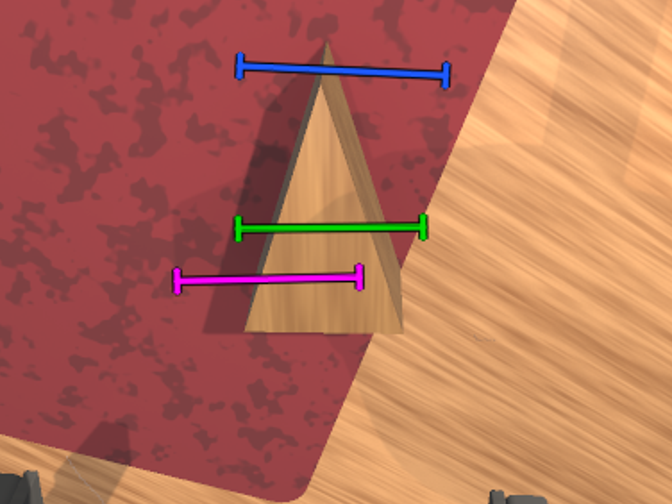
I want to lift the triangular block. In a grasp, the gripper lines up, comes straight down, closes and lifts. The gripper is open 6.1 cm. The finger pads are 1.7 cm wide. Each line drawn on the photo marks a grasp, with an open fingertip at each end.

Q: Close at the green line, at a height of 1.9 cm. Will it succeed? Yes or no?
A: Yes
